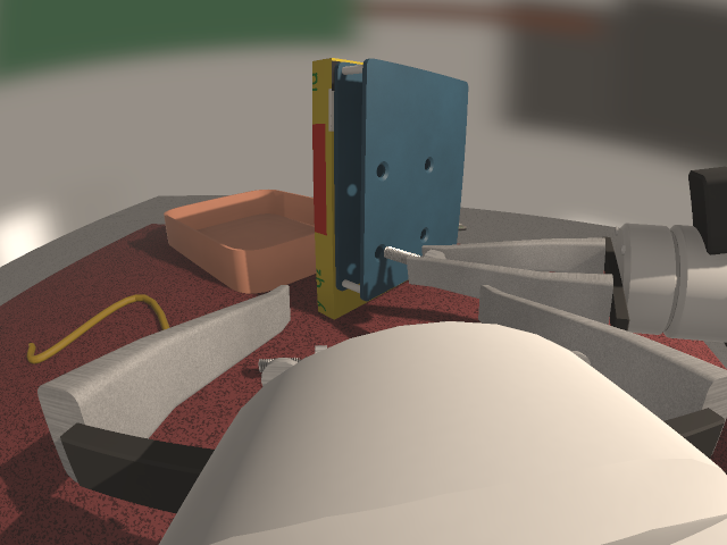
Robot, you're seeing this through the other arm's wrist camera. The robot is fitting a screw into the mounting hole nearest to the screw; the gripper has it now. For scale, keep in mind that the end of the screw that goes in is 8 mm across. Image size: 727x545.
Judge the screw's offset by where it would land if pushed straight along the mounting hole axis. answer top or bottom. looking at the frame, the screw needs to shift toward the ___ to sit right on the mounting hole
bottom
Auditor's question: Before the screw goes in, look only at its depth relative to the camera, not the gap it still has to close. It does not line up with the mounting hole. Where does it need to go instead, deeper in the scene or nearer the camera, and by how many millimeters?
Nearer the camera, 4 mm
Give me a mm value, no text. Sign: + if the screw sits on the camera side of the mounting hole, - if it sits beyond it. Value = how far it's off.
-4
